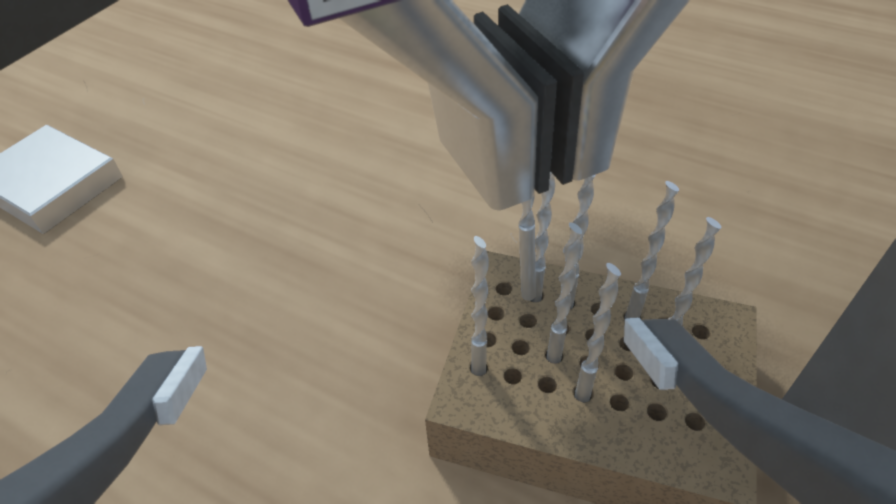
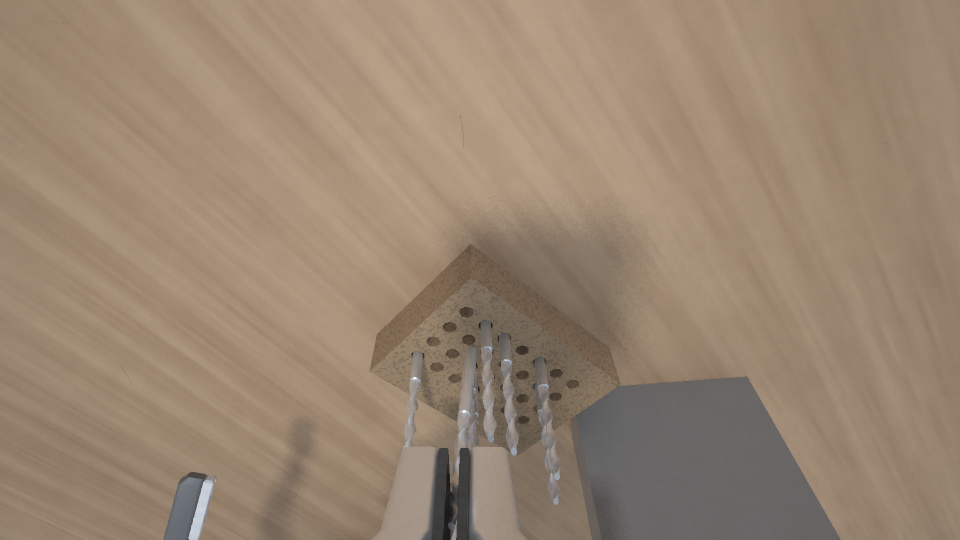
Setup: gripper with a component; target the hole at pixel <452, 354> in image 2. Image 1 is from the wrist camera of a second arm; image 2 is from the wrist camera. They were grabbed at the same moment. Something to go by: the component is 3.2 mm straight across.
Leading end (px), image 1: (528, 295)
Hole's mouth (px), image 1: (520, 347)
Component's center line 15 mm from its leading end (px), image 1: (527, 254)
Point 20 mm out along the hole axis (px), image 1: (525, 292)
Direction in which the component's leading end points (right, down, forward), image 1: [0.11, 0.63, 0.77]
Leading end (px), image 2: (471, 350)
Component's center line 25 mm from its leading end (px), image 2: (464, 416)
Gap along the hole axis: 7 mm
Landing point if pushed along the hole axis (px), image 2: (471, 335)
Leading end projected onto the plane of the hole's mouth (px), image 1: (526, 312)
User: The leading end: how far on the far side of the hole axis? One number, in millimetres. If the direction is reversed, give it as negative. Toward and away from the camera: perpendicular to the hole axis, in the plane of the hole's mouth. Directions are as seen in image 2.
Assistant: -8
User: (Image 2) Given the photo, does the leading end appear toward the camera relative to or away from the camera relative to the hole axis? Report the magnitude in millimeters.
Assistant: 8 mm toward
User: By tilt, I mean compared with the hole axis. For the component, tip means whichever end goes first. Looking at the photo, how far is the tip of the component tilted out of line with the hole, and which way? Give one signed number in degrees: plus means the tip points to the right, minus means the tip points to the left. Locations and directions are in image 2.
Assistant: 4.9°
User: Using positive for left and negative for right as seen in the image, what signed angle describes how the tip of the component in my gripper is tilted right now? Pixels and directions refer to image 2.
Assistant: -4.9°
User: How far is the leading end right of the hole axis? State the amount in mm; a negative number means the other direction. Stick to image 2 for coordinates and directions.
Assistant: +6
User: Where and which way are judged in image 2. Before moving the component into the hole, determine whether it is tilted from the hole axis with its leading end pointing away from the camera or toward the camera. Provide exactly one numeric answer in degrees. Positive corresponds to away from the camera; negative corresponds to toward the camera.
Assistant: -0.1
